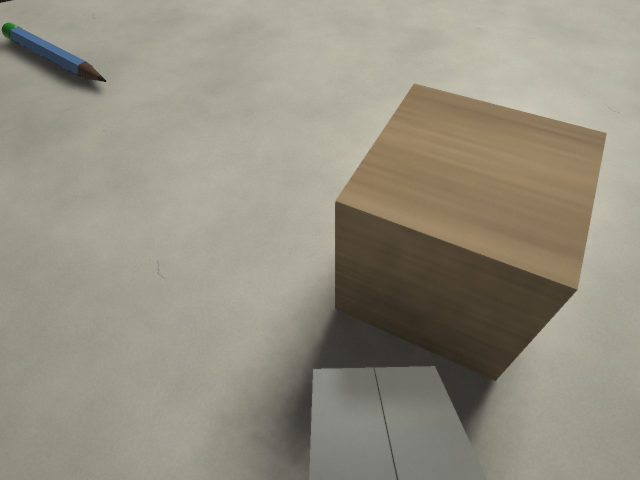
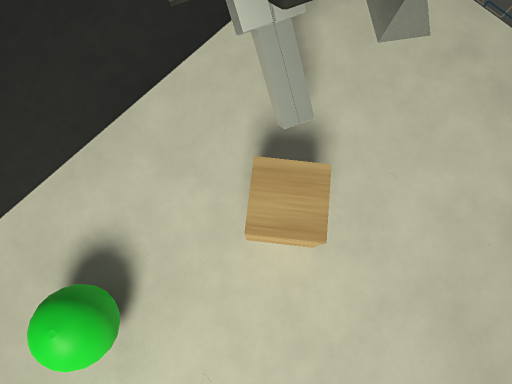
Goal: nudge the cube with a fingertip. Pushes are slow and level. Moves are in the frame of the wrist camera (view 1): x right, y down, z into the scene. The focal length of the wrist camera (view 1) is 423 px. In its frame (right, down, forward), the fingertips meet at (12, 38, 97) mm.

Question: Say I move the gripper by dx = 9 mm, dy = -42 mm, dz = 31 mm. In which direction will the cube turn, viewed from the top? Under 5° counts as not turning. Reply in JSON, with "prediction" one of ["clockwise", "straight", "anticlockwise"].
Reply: {"prediction": "clockwise"}

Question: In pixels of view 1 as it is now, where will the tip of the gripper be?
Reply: (390, 227)

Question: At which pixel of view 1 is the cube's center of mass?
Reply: (454, 231)

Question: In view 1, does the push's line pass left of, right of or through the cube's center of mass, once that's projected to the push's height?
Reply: Left of it
